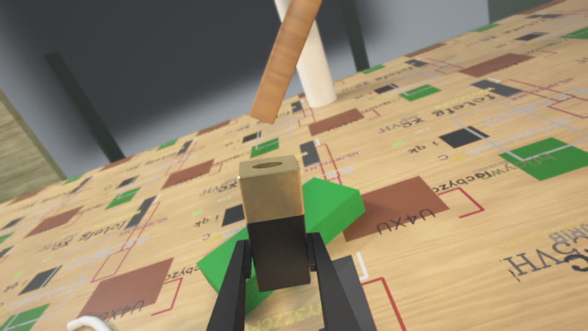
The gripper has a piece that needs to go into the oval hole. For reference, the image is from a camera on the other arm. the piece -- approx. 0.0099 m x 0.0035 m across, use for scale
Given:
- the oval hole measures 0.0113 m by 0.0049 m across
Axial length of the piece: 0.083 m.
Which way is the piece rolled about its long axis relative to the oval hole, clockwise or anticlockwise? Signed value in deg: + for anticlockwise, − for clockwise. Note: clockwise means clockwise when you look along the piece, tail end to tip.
0
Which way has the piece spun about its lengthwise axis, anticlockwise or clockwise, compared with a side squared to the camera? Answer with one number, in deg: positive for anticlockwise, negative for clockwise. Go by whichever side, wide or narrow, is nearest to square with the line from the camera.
8
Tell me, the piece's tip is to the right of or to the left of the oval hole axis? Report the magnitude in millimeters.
Left, 0.1 mm
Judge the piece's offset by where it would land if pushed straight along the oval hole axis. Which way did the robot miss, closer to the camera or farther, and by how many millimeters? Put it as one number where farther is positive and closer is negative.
+13.2 mm
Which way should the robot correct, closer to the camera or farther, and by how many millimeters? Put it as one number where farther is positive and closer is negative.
-13.2 mm
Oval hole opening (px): [267, 165]
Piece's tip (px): [261, 119]
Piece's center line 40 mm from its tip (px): [302, 10]
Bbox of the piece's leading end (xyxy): [249, 115, 273, 124]
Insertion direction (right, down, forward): [0.10, 0.92, 0.39]
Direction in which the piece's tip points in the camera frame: [-0.38, 0.86, 0.34]
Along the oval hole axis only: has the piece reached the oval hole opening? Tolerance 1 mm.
No
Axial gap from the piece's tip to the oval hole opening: 13.2 mm
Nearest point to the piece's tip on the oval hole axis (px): [262, 129]
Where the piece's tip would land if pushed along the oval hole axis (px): [265, 152]
